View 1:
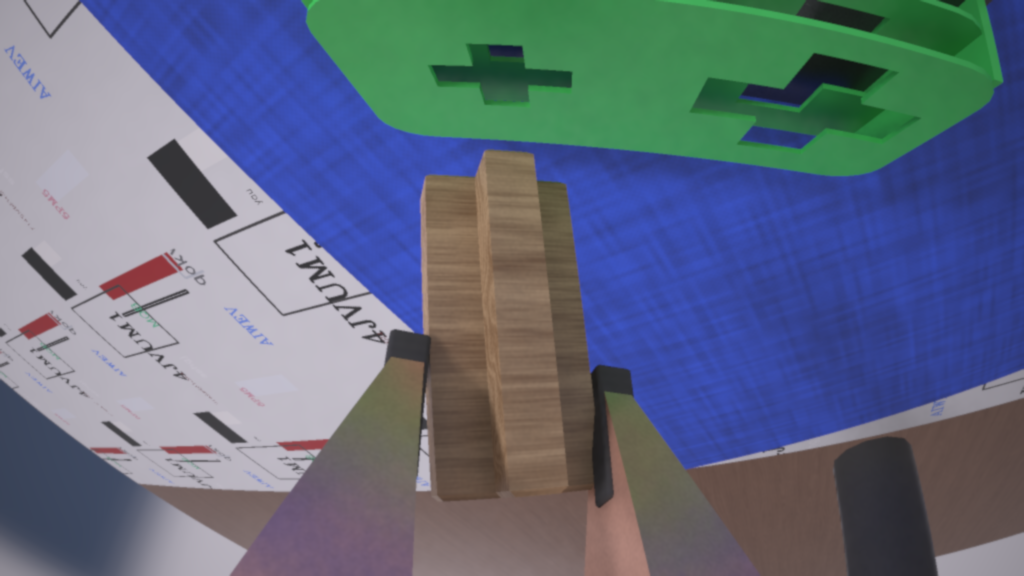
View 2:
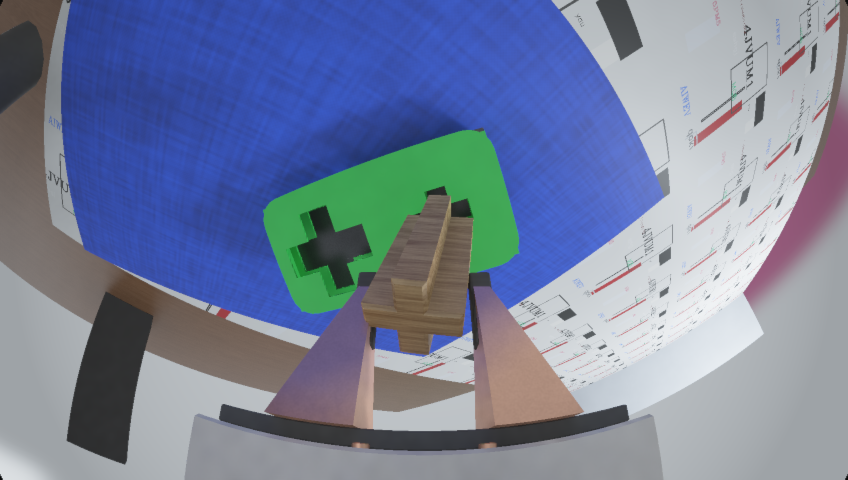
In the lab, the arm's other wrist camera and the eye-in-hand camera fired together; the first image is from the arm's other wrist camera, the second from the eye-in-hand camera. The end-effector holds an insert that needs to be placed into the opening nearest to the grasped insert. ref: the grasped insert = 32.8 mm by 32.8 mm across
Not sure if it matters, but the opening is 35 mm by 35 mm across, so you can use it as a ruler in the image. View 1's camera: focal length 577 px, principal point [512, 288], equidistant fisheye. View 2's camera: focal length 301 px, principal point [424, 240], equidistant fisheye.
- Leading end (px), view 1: [492, 186]
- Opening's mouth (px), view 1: [501, 78]
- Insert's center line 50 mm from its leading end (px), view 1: [508, 400]
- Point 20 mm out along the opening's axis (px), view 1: [492, 153]
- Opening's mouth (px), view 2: [442, 216]
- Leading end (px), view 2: [440, 224]
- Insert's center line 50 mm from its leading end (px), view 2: [422, 285]
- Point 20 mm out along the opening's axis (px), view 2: [442, 221]
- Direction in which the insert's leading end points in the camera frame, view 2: [0.18, -0.49, 0.86]
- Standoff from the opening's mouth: 28.3 mm
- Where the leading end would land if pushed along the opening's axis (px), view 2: [441, 217]
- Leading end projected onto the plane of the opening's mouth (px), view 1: [504, 78]
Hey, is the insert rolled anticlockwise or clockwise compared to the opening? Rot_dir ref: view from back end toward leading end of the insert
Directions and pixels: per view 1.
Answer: Clockwise
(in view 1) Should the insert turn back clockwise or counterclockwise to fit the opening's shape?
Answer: counterclockwise
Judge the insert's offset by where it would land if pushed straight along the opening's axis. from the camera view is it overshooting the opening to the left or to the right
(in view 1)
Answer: to the right
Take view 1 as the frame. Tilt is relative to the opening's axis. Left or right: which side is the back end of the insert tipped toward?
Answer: Right
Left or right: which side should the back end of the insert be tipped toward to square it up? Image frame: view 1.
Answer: Left
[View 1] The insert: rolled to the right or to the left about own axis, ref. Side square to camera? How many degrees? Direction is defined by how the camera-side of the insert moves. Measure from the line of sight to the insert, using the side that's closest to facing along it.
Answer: Right, 14°
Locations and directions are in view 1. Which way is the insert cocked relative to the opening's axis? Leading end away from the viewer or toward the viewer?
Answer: Away
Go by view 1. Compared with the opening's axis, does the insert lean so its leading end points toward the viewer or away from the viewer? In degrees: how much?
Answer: Away, 16°
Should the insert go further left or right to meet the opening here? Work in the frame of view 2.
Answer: right
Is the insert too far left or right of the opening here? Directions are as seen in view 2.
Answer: left
